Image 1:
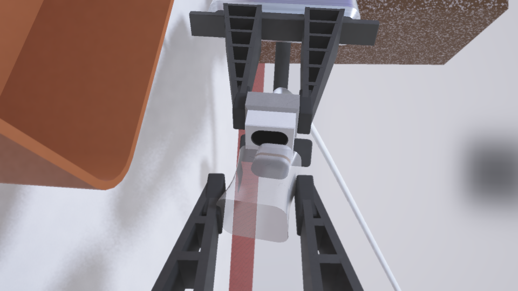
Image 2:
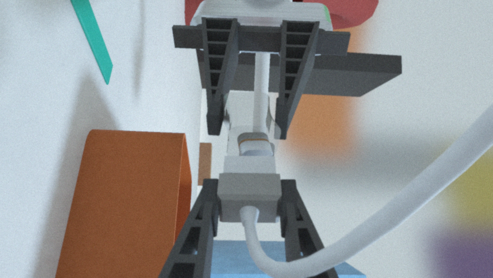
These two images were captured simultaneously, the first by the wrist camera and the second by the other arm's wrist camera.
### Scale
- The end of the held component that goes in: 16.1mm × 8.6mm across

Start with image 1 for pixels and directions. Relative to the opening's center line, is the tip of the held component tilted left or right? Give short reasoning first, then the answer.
Tip at [275, 150]
30 mm back along its center line: [258, 202]
If it were straight, that would be at [271, 204]
The difference has a component of 12.3 px left
At about 2.57 px/mm, that's 12.3 / 2.57 = 4.8 mm
Its back end leans asin(4.8 / 30) = 9° that way, so its tip points right
So: right
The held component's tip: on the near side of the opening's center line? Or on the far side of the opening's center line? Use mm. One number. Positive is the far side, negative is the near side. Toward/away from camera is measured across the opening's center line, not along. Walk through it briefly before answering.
Tip at [275, 150], opening at [269, 139]
Gap along the axis ≈ 7.7 mm
Pushed straight in, it lands at [276, 139]
Its miss has a component of 0.4 px to the near side
Scale that way ≈ 1.6 px/mm
Offset = 0.4 / 1.6 = 0.2 mm
So: -0.2
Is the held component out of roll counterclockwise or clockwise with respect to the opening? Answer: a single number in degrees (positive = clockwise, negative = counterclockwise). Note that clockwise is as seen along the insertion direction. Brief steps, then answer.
Across its tip, its midline runs from [259, 149] to [292, 152]
Matched to the opening, that would run from [259, 147] to [292, 153]
So it's rolled about 6° counterclockwise
So: -6
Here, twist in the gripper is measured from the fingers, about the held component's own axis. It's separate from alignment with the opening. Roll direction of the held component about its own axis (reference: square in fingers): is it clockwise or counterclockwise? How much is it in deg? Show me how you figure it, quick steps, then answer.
Across its tip, its midline runs from [259, 149] to [292, 152]
Square in the fingers, that would run from [259, 147] to [292, 153]
So it's rolled about 6° counterclockwise
So: 6 degrees counterclockwise
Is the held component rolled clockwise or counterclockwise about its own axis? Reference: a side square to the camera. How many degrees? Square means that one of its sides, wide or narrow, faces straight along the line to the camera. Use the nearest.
17 degrees counterclockwise
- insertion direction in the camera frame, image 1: [0.10, -0.68, 0.73]
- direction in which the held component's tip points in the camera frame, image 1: [0.25, -0.66, 0.71]
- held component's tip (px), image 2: [256, 156]
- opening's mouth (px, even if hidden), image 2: [249, 167]
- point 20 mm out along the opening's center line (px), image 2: [249, 139]
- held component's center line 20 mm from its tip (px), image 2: [250, 130]
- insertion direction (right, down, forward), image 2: [-0.01, 0.66, -0.75]
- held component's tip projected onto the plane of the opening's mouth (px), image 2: [257, 167]
